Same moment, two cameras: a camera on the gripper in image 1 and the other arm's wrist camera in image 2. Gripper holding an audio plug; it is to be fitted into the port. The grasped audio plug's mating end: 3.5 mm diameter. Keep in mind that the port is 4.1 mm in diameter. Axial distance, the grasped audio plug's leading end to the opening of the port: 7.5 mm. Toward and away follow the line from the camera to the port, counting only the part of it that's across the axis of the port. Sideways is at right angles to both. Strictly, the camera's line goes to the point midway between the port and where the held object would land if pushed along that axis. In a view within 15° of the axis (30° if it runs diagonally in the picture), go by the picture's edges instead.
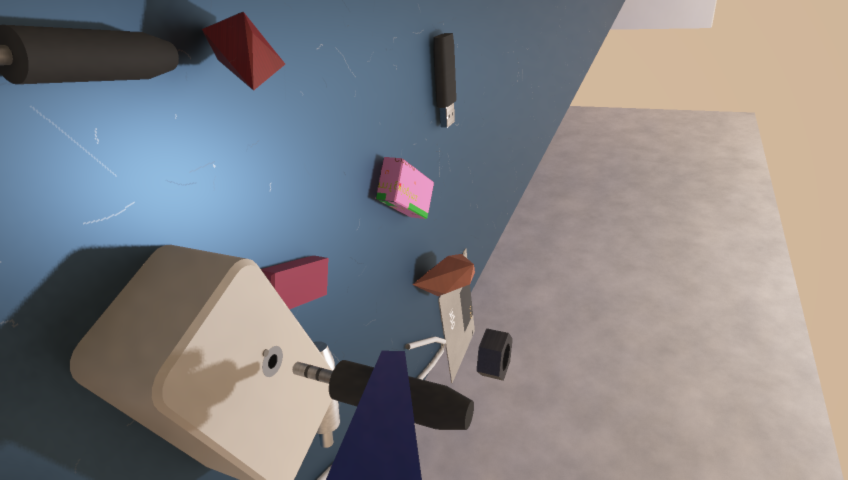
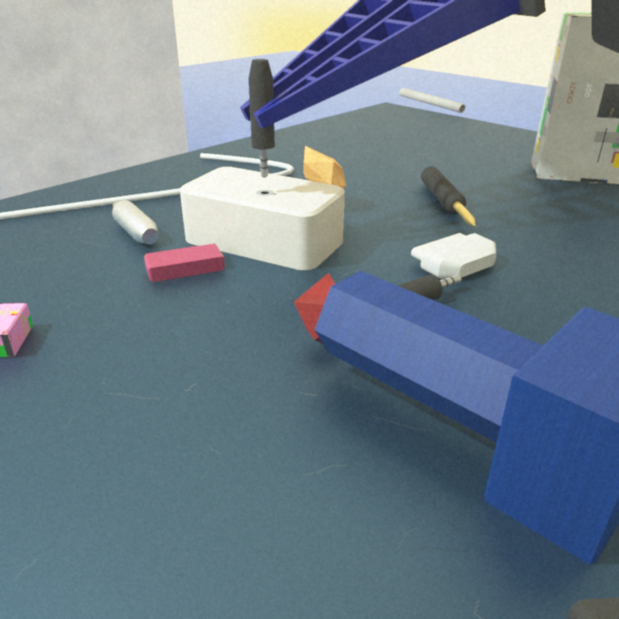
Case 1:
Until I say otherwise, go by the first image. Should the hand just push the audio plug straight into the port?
Yes. It's lined up and straight, so guide it straight in.

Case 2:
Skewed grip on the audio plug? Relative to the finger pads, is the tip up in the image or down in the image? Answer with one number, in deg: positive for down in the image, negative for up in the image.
0

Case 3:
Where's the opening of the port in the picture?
[272, 361]

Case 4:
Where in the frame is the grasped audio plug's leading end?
[295, 367]

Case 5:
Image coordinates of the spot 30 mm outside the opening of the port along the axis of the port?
[368, 387]

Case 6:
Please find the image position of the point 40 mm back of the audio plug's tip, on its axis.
[432, 404]

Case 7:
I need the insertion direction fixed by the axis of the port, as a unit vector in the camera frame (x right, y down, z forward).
[-0.92, -0.13, 0.38]

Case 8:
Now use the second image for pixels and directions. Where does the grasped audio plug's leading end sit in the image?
[264, 177]

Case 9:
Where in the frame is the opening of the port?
[264, 192]

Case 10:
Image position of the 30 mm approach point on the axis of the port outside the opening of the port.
[262, 126]

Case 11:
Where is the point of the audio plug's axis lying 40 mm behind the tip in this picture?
[260, 84]

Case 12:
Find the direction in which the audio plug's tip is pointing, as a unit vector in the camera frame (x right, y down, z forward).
[0.00, 0.85, 0.52]

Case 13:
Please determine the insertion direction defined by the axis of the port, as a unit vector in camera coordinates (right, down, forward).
[0.00, 0.85, 0.52]

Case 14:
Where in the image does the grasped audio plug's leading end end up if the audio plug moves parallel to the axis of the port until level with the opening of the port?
[265, 192]

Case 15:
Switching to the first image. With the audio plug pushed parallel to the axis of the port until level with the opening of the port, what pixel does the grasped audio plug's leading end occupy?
[272, 361]

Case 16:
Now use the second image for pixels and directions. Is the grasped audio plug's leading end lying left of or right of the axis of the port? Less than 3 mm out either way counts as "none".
none

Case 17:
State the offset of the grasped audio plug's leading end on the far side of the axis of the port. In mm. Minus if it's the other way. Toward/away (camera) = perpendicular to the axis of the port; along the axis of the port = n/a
0.0
